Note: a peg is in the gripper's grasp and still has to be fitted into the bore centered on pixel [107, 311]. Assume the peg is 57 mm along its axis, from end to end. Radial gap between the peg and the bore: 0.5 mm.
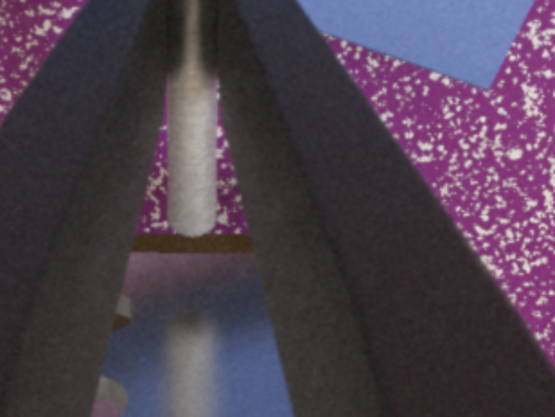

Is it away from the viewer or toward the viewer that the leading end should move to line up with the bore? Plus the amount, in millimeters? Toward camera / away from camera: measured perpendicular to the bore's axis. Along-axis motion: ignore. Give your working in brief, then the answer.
Leading end at [192, 226], bore at [107, 311]
Gap along the axis ≈ 8.8 mm
Pushed straight in, it lands at [191, 273]
Its miss has a component of 36.2 px away from the viewer
Scale that way ≈ 4.27 px/mm
Offset = 36.2 / 4.27 = 8.5 mm
So: 8.5 mm toward
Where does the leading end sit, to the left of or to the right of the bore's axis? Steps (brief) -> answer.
Leading end at [192, 226], bore at [107, 311]
Gap along the axis ≈ 8.8 mm
Pushed straight in, it lands at [191, 273]
Its miss has a component of 84.3 px to the right
Scale that way ≈ 6.29 px/mm
Offset = 84.3 / 6.29 = 13.4 mm
So: right
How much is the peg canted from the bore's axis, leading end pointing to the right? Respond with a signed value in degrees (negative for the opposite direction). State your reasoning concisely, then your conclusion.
Leading end at [192, 226]
30 mm back along its center line: [192, 57]
If it were straight, that would be at [194, 56]
The difference has a component of 2.2 px to the left
At about 6.58 px/mm, that's 2.2 / 6.58 = 0.3 mm
Its tail end leans asin(0.3 / 30) = 1° that way, so its leading end points to the right
So: +1
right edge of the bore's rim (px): [135, 310]
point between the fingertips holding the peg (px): [192, 0]
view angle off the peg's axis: 54°
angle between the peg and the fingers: 90°
